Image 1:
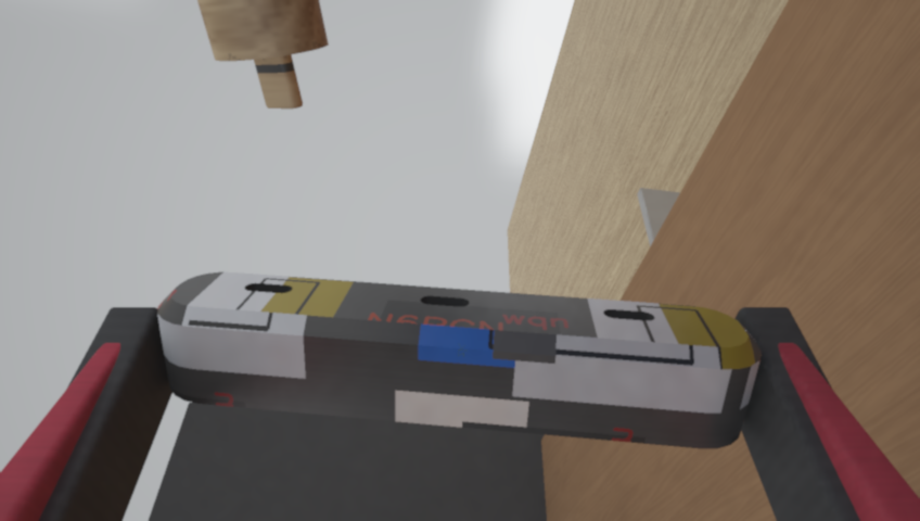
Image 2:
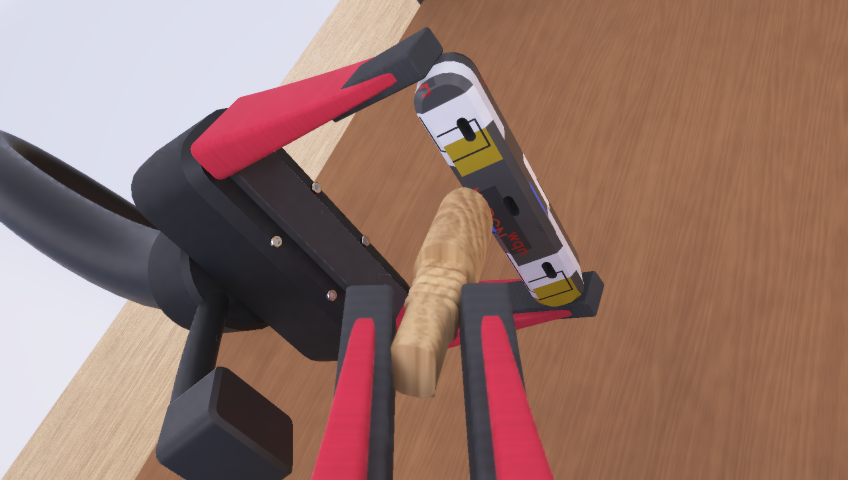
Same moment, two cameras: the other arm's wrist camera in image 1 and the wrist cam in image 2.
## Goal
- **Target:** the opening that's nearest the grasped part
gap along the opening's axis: 29 mm
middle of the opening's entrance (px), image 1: (268, 288)
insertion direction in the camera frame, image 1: [-0.04, 0.92, 0.38]

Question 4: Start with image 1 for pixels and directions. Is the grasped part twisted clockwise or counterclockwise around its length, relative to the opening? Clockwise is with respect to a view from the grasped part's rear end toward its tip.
clockwise
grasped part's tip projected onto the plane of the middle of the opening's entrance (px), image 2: (472, 144)

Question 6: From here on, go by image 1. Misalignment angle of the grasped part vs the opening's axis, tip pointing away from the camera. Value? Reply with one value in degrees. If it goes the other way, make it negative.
+1
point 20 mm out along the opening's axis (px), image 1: (258, 166)
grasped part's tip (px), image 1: (284, 106)

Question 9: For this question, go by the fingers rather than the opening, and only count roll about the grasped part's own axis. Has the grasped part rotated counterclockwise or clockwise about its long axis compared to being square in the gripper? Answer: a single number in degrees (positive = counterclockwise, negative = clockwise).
-1
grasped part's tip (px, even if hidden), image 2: (470, 207)
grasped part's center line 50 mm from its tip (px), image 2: (417, 358)

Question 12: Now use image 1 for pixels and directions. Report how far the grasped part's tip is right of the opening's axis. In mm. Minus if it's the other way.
+4

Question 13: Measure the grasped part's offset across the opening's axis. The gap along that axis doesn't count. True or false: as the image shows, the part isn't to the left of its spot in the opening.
True
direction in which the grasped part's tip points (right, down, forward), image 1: [0.13, 0.88, 0.45]
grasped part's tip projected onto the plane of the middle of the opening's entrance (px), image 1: (296, 291)
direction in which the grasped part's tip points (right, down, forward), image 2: [0.26, -0.55, 0.80]
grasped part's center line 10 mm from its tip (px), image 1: (266, 33)
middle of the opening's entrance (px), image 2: (466, 129)

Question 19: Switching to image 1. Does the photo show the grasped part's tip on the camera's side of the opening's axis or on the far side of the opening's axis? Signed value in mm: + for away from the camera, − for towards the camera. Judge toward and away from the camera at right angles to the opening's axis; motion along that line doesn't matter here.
-2

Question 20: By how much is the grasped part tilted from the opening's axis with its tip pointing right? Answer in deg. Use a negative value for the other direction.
+11
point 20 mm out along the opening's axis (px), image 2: (463, 170)

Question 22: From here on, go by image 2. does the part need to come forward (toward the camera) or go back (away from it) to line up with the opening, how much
forward, 4 mm

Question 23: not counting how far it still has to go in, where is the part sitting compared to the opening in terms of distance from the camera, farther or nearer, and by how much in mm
farther, 4 mm
